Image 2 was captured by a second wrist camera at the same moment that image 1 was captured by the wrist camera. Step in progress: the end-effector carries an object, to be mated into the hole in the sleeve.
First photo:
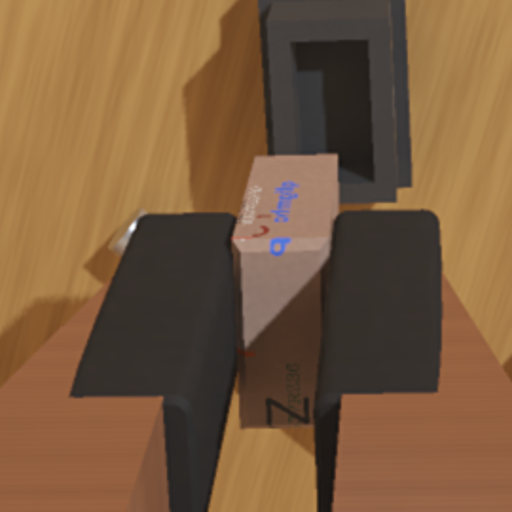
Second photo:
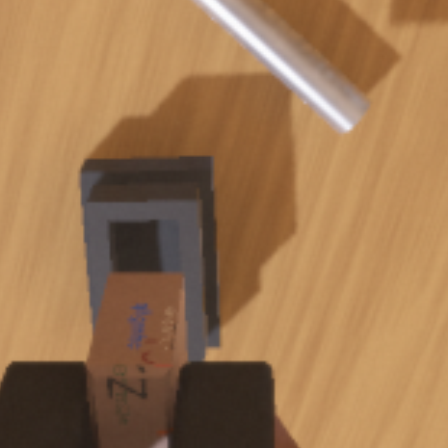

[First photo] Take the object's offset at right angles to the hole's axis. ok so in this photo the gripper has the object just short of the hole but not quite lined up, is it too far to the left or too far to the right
too far to the left
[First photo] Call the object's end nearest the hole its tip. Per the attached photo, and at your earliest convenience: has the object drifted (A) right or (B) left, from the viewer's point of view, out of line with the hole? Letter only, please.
B
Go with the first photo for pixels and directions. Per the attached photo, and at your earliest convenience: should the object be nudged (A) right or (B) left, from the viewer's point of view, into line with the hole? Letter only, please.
A
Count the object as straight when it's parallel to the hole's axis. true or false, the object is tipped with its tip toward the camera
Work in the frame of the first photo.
false
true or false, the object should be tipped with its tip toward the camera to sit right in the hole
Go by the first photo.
true
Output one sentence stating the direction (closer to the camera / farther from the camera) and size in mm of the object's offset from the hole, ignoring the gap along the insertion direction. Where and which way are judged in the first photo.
The object is 4.0 mm farther from the camera.
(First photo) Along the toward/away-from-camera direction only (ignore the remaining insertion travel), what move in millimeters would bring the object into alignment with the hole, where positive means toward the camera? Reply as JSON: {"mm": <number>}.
{"mm": 4.0}
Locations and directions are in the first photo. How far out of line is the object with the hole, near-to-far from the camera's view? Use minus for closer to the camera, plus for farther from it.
+4.0 mm
